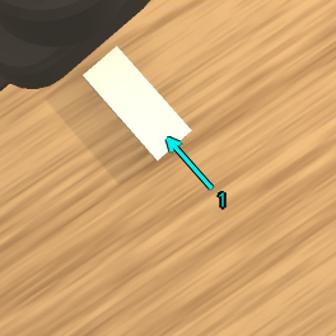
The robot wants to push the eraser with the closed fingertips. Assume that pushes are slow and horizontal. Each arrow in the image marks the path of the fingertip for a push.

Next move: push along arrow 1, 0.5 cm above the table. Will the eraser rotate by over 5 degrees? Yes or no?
No
